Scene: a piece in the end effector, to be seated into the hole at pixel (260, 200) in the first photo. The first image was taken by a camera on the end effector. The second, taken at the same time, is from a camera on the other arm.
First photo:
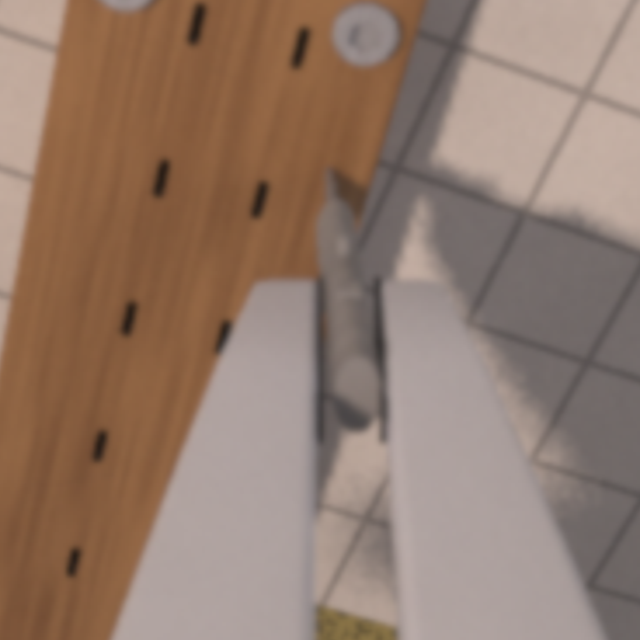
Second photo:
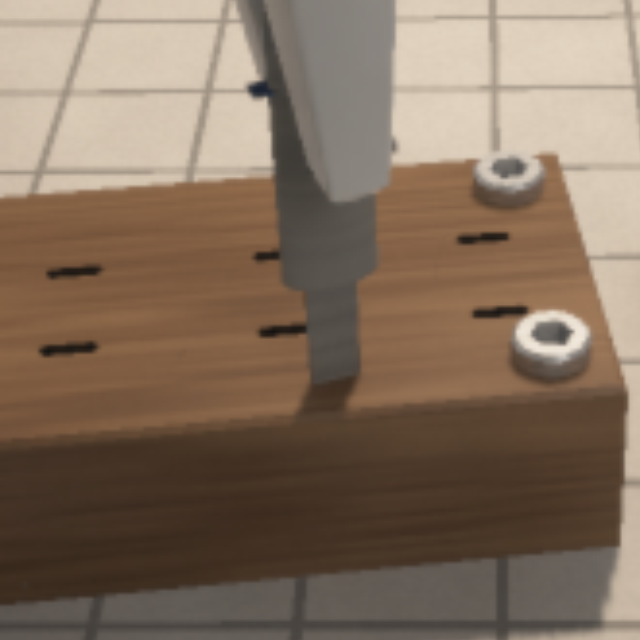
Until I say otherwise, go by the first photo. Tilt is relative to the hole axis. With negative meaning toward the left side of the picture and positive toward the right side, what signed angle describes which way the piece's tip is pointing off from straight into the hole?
-2.1°

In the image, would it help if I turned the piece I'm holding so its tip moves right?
Yes

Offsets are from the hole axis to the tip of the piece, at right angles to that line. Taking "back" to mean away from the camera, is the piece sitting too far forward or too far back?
too far forward

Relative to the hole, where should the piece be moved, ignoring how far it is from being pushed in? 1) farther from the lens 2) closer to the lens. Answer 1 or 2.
1

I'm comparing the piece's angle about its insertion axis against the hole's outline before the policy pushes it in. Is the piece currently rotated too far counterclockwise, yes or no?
Yes.

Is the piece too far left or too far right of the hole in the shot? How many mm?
Right, 8 mm

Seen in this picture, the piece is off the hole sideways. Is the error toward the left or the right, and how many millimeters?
Toward the right, 8 mm
